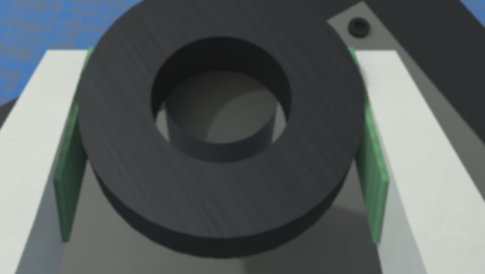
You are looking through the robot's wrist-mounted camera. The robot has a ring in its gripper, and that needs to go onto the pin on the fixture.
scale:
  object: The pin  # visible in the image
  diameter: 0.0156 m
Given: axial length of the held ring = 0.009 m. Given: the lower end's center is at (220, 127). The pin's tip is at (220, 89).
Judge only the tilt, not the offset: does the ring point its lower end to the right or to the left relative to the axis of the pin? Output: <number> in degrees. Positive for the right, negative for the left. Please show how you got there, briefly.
Lower end at (220, 127)
10 mm back along its center line: (221, 92)
If it were straight, that would be at (221, 92)
The difference has a component of 0.2 px to the right
At about 8.5 px/mm, that's 0.2 / 8.5 = 0.0 mm
Its back end leans asin(0.0 / 10) = 0° that way
Answer: 0

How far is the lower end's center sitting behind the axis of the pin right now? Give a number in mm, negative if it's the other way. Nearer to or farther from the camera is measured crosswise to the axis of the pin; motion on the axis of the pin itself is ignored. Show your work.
Lower end at (220, 127), pin at (220, 89)
Gap along the axis ≈ 1.3 mm
Pushed straight on, it lands at (220, 132)
Its miss has a component of 42.6 px toward the viewer
Scale that way ≈ 6.85 px/mm
Offset = 42.6 / 6.85 = 6.2 mm
Answer: -6.2

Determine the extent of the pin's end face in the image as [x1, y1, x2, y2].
[163, 39, 278, 143]

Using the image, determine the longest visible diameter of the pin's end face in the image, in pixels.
116 px

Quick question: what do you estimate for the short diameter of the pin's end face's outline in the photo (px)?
103 px

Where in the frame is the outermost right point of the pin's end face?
(278, 89)

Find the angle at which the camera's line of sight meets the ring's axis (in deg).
24°

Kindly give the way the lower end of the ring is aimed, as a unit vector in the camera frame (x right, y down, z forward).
[0.00, 0.49, 0.87]

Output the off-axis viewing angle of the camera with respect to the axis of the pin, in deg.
27°

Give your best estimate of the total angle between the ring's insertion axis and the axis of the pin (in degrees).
0°
